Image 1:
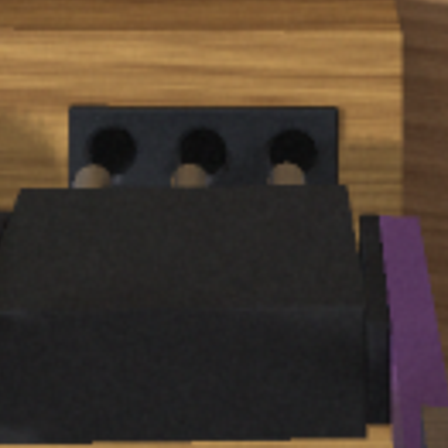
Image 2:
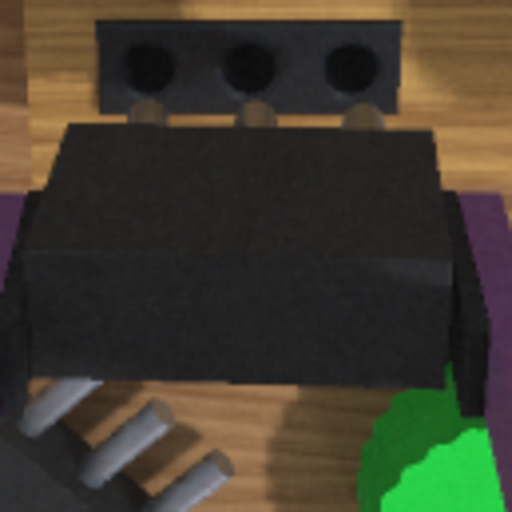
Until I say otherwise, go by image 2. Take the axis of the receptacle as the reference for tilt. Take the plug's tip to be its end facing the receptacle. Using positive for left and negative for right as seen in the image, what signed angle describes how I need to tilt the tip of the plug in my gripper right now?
3°
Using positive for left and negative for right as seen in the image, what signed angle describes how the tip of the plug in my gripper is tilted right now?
-3°
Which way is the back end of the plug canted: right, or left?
It's canted left.
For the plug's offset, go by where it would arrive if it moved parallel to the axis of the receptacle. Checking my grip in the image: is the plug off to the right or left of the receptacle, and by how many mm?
Right, 0.7 mm
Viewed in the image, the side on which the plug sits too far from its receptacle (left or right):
Right
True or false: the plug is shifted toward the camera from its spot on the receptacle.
False
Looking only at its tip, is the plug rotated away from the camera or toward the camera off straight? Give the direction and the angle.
Away from the camera, 2°
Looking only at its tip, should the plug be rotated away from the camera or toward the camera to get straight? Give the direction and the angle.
Toward the camera, 2°
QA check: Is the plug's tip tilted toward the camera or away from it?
The tip is tilted 2° away from the camera.
